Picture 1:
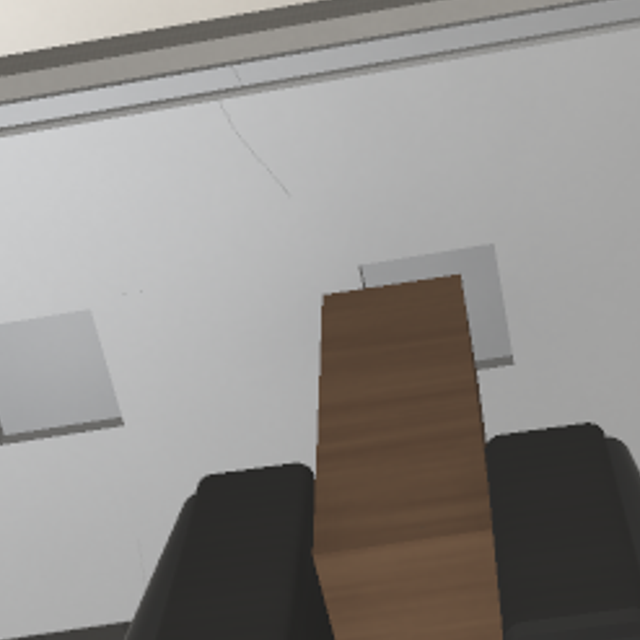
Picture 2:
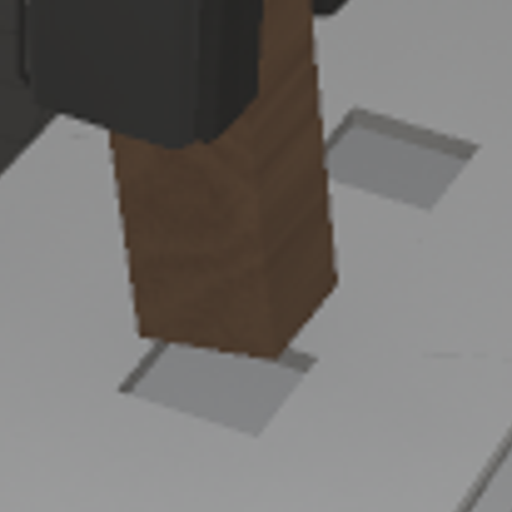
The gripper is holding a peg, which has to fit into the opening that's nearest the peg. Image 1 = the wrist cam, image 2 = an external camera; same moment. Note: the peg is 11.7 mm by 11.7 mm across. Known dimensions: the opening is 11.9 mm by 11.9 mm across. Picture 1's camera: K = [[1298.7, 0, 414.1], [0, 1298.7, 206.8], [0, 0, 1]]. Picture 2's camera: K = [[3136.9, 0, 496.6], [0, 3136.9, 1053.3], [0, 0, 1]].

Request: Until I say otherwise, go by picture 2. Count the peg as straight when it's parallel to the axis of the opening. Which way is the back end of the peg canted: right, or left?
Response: It's canted left.
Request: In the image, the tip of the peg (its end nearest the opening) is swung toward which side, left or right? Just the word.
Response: right
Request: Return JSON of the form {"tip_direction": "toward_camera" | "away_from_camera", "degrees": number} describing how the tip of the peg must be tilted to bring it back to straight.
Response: {"tip_direction": "away_from_camera", "degrees": 3}
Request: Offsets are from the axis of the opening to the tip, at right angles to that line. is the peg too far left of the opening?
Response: no
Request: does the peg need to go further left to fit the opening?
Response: yes
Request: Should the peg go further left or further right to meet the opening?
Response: left
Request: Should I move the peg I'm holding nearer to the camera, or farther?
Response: I should move it nearer.
